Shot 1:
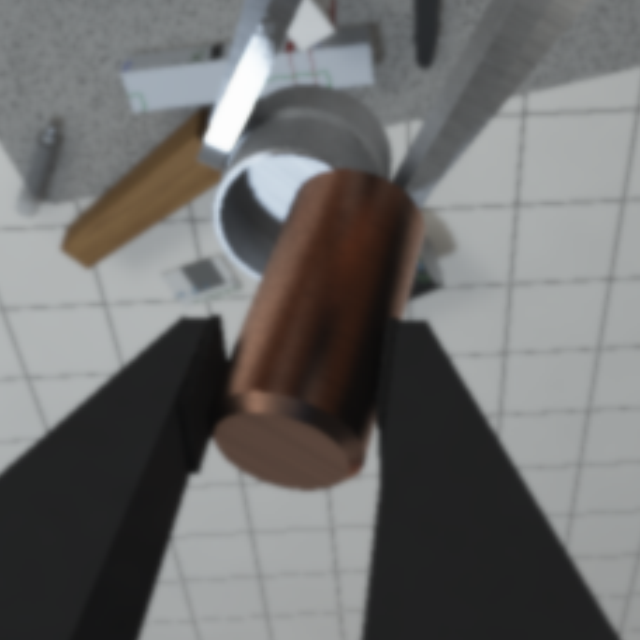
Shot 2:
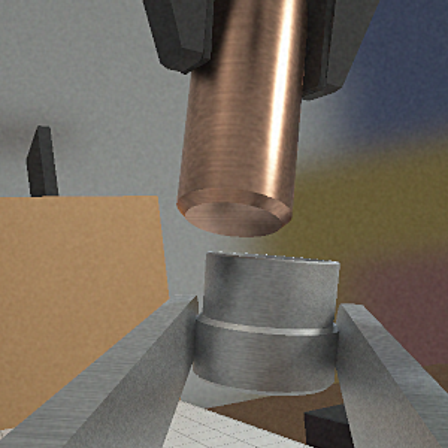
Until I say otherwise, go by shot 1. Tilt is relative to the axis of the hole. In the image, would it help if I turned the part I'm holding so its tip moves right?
No
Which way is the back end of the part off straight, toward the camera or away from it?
Away from the camera, by 17°.
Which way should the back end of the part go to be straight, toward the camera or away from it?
Toward the camera, by 17°.
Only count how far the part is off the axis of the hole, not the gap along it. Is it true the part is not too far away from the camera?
Yes
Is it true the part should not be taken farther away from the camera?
No
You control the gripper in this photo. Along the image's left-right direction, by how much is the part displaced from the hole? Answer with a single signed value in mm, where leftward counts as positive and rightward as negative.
-11.6 mm
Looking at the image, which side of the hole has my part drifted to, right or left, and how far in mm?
Right, 11.6 mm
